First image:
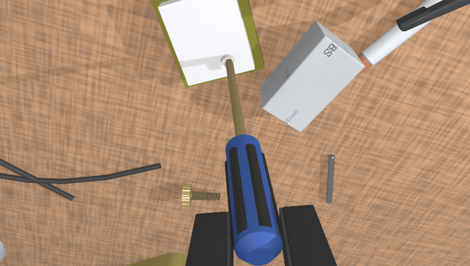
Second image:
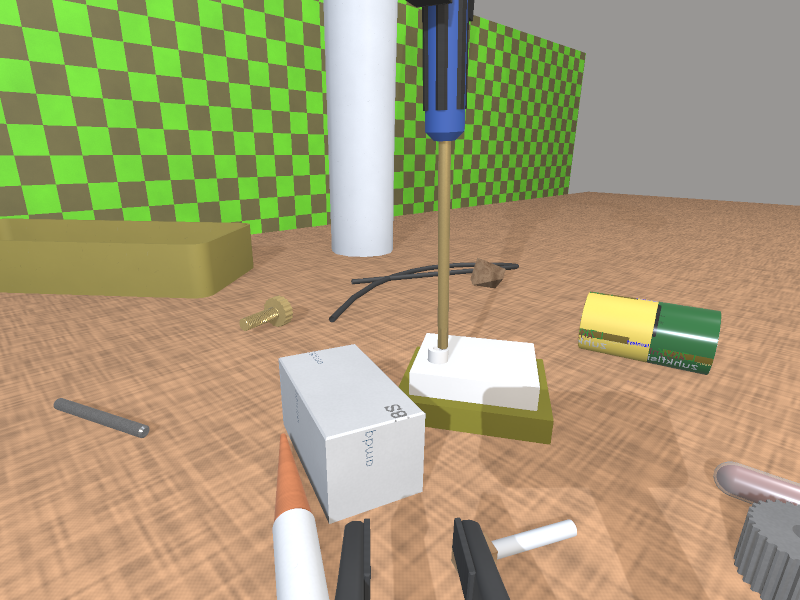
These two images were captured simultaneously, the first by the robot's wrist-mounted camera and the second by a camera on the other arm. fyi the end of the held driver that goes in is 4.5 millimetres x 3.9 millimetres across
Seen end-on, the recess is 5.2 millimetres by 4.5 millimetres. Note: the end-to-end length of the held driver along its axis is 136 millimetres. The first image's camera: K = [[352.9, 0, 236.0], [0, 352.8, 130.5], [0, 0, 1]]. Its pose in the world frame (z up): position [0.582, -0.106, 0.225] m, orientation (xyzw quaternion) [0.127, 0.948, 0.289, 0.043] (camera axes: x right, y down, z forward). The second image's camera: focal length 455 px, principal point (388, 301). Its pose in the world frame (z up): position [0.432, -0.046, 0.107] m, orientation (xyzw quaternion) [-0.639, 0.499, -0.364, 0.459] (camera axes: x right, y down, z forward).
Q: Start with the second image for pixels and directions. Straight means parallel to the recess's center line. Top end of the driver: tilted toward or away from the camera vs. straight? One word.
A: toward
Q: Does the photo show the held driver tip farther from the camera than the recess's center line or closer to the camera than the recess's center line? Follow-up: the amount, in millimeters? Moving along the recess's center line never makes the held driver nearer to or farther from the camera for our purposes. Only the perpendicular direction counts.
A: 1.8 mm closer
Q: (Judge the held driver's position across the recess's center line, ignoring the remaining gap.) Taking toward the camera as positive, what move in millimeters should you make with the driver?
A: -1.8 mm
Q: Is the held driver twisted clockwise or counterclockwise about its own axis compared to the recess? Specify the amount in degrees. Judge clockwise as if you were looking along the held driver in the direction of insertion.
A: Hard to tell from this view: somewhere between 32 degrees clockwise and 0 degrees. I'd look again from closer, or from another side.
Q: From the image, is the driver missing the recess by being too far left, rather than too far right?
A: No
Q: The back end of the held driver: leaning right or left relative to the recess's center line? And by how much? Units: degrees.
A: 2 degrees left
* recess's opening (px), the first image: (227, 64)
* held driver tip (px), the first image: (229, 61)
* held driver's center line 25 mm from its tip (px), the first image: (232, 80)
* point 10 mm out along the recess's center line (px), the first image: (227, 71)
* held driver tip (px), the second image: (442, 347)
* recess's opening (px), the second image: (438, 348)
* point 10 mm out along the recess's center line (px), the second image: (439, 326)
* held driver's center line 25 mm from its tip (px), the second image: (443, 293)
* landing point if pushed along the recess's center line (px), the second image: (442, 350)
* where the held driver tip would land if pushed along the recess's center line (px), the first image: (229, 60)
